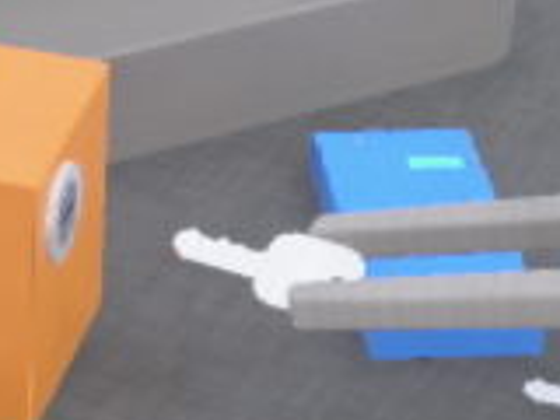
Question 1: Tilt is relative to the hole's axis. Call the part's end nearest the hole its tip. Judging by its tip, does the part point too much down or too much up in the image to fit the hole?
up

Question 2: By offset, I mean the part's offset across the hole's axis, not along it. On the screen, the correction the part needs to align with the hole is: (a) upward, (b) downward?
(a) upward

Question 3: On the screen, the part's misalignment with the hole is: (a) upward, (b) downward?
(b) downward
